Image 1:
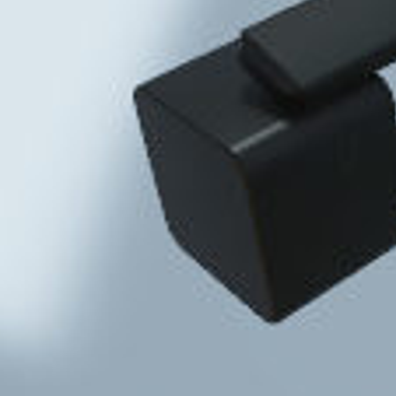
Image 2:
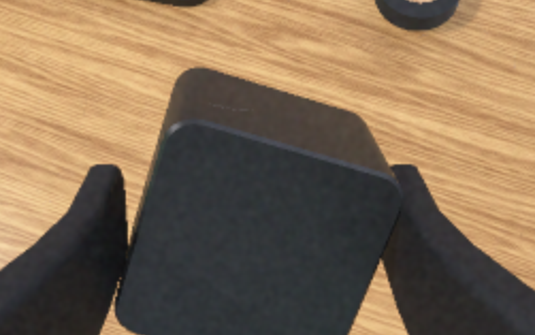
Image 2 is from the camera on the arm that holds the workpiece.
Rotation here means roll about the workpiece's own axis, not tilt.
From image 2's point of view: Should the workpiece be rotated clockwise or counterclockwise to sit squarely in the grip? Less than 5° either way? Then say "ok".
counterclockwise
